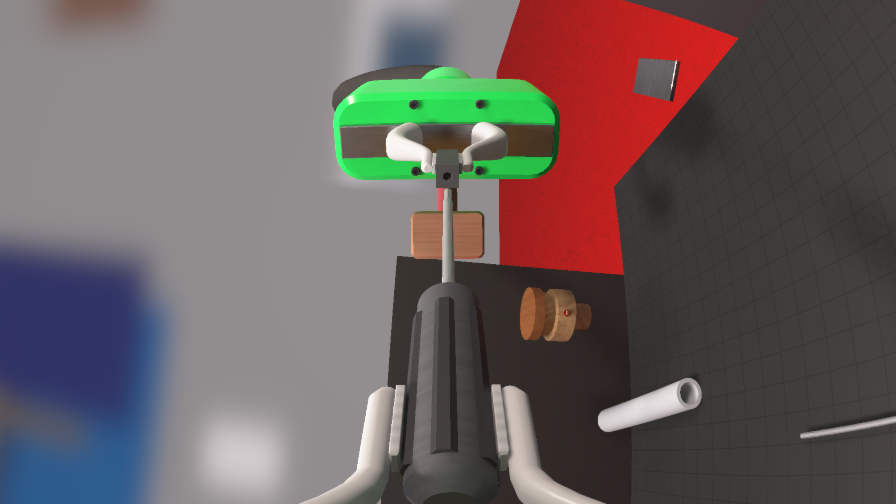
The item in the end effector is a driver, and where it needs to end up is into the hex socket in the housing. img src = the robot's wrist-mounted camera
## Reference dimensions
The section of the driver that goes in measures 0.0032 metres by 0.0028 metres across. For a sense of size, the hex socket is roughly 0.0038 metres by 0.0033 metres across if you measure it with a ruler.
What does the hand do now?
It's lined up and straight, so guide it straight in.

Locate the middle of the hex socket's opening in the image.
(447, 176)

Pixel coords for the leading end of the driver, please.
(447, 191)

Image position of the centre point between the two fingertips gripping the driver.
(448, 394)

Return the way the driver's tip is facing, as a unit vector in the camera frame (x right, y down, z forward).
[0.00, -0.47, 0.88]

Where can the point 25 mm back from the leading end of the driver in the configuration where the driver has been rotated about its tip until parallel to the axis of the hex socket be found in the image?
(447, 219)

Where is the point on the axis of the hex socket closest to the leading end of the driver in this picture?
(447, 191)

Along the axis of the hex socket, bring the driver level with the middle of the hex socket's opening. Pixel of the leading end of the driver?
(447, 176)
